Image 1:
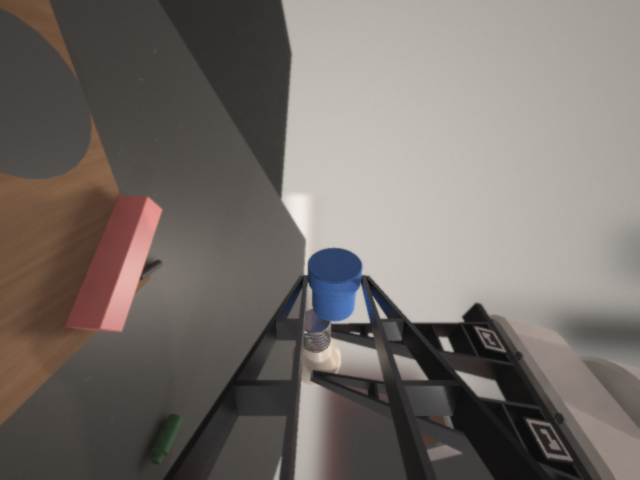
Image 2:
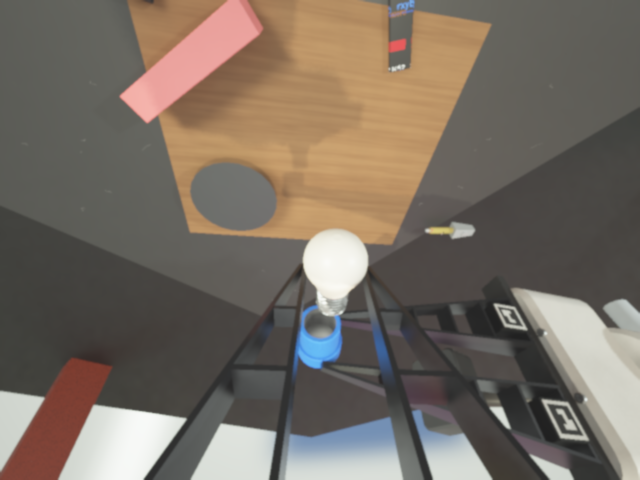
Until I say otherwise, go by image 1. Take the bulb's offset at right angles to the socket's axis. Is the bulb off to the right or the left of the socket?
It's off to the left.
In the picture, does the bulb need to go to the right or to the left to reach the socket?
It needs to go to the right.
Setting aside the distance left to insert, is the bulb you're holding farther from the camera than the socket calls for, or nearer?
Nearer
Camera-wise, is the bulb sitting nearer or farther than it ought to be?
nearer
